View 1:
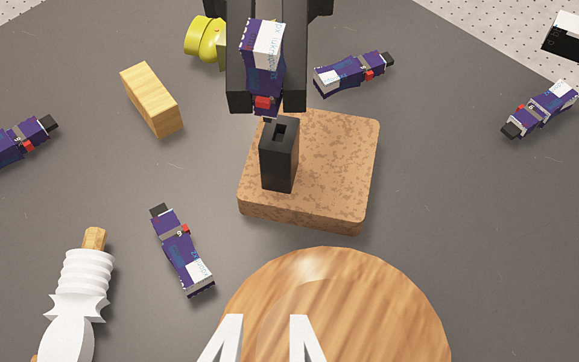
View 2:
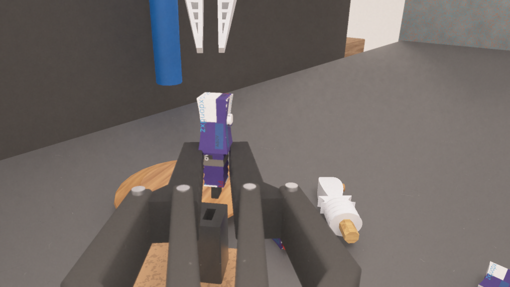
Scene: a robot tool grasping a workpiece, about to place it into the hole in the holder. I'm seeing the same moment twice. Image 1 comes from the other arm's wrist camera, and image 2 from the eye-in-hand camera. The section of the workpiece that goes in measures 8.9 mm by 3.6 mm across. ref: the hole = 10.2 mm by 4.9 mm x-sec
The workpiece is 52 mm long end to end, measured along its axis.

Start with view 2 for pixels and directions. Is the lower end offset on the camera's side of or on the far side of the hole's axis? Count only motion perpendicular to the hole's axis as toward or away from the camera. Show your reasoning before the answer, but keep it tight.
View 2: lower end at (216, 194), hole at (209, 214)
View 1: lower end at (269, 114), hole at (279, 132)
Let g be the gap along the axis, d the offset away from view 2's camera, and s the offset to the right in view 2
s ≈ 4.2 mm
In view 2 it looks 9.5 mm out along the axis: 0.82 g + 0.57 d - 0.01 s = 9.5
In view 1 it looks 8.2 mm out along the axis: 0.59 g - 0.8 d = 8.2
Solving: g = 12.4 mm, d = -1.1 mm
Answer: Camera's side

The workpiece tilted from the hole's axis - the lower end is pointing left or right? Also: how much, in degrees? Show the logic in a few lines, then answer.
Lower end at (216, 194)
50 mm back along its center line: (215, 99)
If it were straight, that would be at (213, 101)
The difference has a component of 2.3 px right
At about 2.16 px/mm, that's 2.3 / 2.16 = 1.1 mm
Its top leans asin(1.1 / 50) = 1° that way, so its lower end points left
Answer: Left, 1°

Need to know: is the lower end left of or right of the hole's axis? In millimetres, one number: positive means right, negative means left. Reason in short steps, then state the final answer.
Lower end at (216, 194), hole at (209, 214)
Gap along the axis ≈ 12.3 mm
Pushed straight in, it lands at (217, 214)
Its miss has a component of 8.0 px right
Scale that way ≈ 1.9 px/mm
Offset = 8.0 / 1.9 = 4.2 mm
Answer: 4.2

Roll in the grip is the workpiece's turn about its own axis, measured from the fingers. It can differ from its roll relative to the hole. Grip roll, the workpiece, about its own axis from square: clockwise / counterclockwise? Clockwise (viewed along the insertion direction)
Clockwise

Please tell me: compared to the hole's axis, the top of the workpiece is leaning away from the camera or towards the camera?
Away

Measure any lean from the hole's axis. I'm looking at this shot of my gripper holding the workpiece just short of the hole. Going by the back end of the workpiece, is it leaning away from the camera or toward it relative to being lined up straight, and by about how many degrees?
Away from the camera, 5°

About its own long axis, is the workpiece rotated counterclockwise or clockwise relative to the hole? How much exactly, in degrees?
0°
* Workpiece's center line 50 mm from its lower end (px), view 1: (262, 39)
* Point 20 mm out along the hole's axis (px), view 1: (278, 105)
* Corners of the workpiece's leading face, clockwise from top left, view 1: (268, 106), (275, 107), (271, 123), (263, 121)
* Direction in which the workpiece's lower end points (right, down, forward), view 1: [0.02, 0.45, 0.89]
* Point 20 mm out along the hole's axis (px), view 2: (207, 181)
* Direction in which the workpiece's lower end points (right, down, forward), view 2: [-0.02, 0.95, 0.32]
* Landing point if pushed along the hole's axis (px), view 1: (270, 131)

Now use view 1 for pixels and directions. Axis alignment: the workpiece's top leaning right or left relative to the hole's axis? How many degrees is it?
Left, 1°
